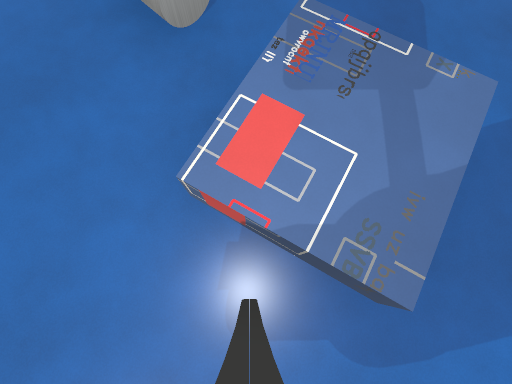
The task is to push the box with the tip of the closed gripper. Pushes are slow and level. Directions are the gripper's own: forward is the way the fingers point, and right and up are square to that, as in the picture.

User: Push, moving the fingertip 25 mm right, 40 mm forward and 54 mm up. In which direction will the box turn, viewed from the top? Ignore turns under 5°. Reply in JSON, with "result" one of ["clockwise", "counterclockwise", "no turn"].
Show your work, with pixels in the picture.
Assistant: The push goes from (249, 308) to (298, 167).
In the picture, it goes mostly up.
The center of mass is at (337, 141).
The push's line passes left of the center of mass.
Pushing up, left of the center of mass, turns it clockwise.
Answer: {"result": "clockwise"}
